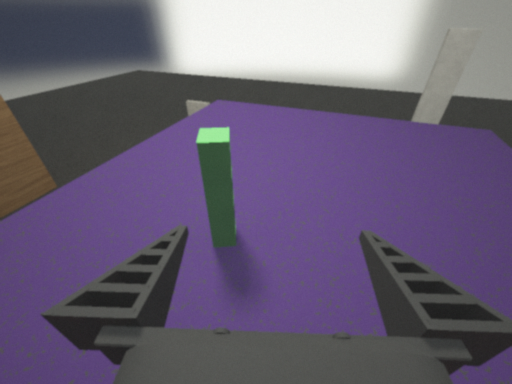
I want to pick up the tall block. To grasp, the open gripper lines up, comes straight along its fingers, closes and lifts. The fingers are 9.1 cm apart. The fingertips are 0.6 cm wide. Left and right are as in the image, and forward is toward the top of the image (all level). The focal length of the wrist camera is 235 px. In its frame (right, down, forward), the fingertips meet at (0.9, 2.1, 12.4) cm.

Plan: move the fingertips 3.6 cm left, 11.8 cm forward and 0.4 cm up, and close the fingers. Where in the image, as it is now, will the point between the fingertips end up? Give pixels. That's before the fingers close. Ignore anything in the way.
(227, 135)

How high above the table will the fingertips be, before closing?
11.5 cm

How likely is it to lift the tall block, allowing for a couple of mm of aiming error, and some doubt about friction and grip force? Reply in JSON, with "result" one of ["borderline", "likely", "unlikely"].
{"result": "likely"}
